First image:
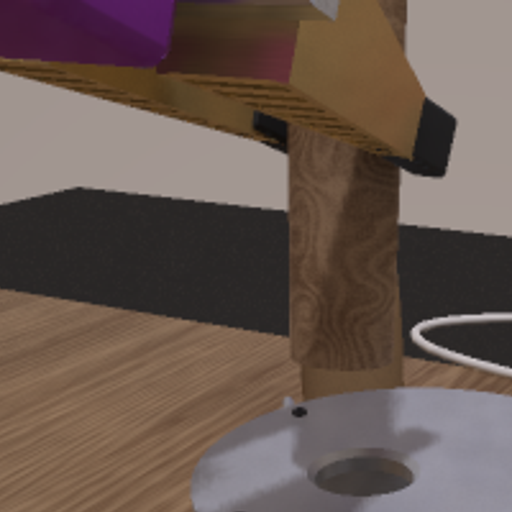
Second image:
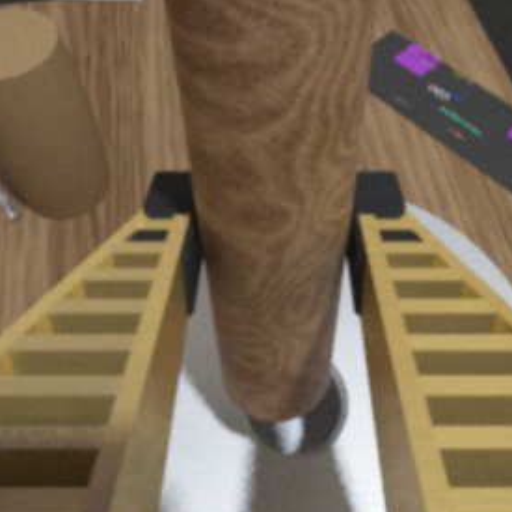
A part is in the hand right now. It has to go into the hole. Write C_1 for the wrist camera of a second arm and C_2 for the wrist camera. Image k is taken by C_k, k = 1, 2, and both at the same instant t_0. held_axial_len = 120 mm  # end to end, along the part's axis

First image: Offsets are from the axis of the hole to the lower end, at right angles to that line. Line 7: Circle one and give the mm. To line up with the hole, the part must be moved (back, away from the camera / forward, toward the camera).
Forward, toward the camera, 2 mm

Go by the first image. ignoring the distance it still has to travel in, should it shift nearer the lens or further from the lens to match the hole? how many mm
nearer the lens, 2 mm

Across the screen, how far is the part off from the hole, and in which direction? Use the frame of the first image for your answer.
5 mm to the left
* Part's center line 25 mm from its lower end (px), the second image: [275, 313]
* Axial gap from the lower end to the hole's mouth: 31 mm
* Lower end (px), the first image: [341, 357]
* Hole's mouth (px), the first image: [364, 470]
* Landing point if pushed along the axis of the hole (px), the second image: [275, 404]
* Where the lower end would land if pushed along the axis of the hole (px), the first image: [347, 467]
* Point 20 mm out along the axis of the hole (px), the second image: [295, 376]
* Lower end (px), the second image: [276, 366]

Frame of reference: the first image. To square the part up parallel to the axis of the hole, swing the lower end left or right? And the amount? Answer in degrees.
4° right
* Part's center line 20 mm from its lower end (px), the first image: [343, 275]
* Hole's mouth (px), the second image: [293, 400]

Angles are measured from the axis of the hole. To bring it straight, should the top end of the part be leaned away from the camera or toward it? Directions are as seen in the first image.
Lean it 5 degrees toward the camera.

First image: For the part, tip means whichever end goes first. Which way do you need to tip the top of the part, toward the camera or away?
toward
